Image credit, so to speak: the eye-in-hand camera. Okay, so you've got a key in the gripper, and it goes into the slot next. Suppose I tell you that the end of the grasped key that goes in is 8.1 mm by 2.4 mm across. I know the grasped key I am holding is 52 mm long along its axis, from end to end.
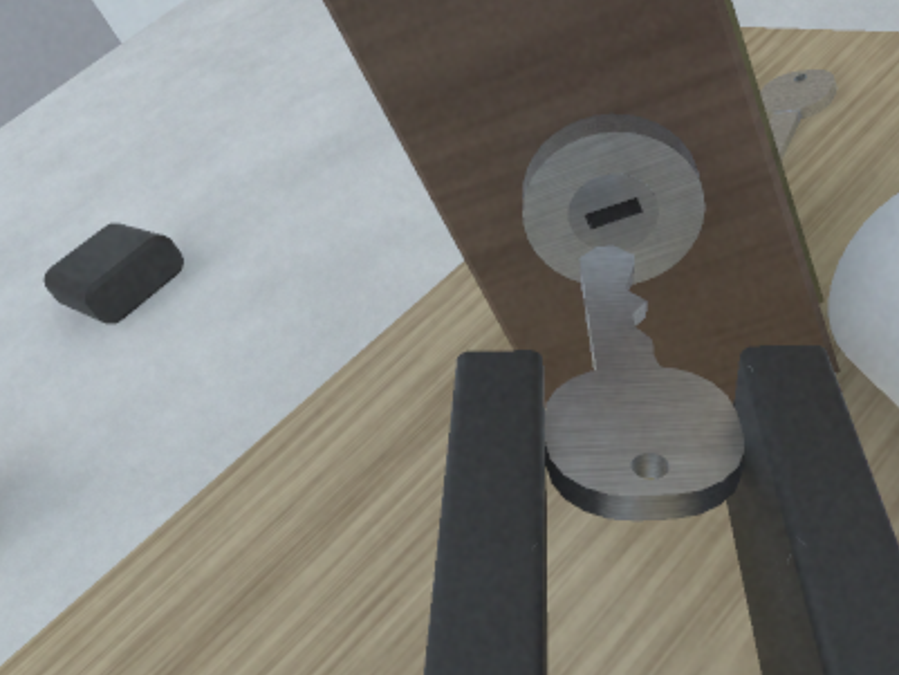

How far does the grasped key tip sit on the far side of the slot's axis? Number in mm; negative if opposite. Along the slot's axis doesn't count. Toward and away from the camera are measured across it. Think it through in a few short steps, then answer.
Leading end at (605, 253), slot at (613, 213)
Gap along the axis ≈ 10.2 mm
Pushed straight in, it lands at (601, 215)
Its miss has a component of 1.2 px farther from the camera
Scale that way ≈ 5.46 px/mm
Offset = 1.2 / 5.46 = 0.2 mm
Final answer: 0.2
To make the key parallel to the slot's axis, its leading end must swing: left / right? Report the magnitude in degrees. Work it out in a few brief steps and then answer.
Leading end at (605, 253)
50 mm back along its center line: (653, 497)
If it were straight, that would be at (632, 524)
The difference has a component of 23.4 px right
At about 9.71 px/mm, that's 23.4 / 9.71 = 2.4 mm
Its tail end leans asin(2.4 / 50) = 3° that way, so its leading end points left
Final answer: Right, 3 deg
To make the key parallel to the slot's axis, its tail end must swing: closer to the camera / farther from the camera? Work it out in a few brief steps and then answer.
If it were straight, the key would be seen about 35° from end-on
It's seen about 31° from end-on
Its tail end leans 35 - 31 = 4° closer to the camera, so its leading end points farther from the camera
Final answer: Farther
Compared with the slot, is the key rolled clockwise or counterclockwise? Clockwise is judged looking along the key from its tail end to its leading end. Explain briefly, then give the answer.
Across its leading end, its midline runs from (597, 253) to (613, 252)
Matched to the slot, that would run from (597, 256) to (613, 250)
So it's rolled about 21° clockwise
Final answer: Clockwise
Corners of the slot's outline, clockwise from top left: (583, 214), (636, 196), (643, 212), (590, 229)
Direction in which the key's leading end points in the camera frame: [-0.04, -0.49, 0.87]
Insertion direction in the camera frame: [0.00, -0.56, 0.83]
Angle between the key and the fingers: 5 deg
